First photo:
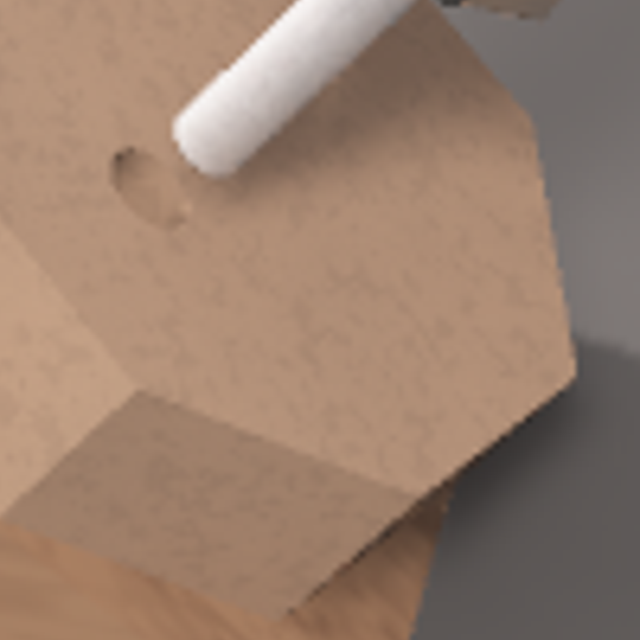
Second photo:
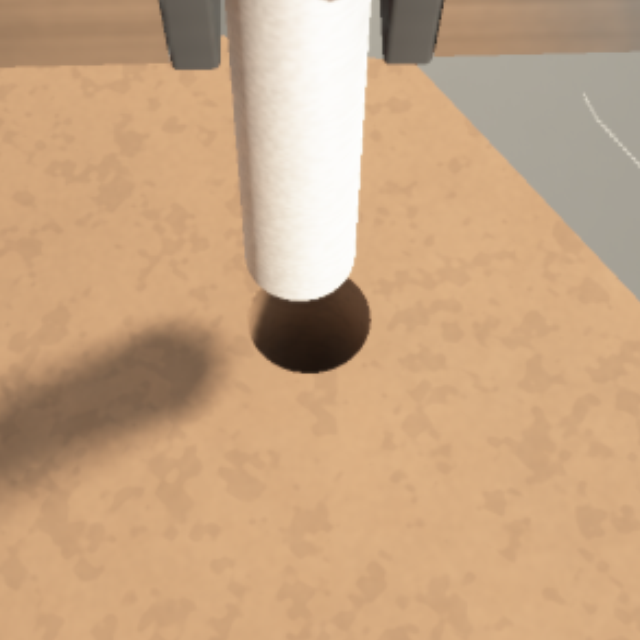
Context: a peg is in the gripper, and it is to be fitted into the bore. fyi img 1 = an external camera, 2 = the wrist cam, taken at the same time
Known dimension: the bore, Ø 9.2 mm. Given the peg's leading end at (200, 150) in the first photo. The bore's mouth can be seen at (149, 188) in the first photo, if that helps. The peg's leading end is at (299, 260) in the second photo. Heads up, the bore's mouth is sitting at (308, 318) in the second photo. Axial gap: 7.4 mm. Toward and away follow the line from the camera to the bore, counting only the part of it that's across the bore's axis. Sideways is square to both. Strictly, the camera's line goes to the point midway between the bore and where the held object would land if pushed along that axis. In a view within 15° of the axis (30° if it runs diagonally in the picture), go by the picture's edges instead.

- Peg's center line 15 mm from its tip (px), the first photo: (294, 61)
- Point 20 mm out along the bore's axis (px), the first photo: (272, 70)
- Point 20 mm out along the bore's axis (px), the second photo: (309, 158)
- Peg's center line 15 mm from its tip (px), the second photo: (298, 127)
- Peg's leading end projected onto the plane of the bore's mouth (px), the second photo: (300, 312)
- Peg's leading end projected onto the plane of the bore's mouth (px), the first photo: (155, 193)
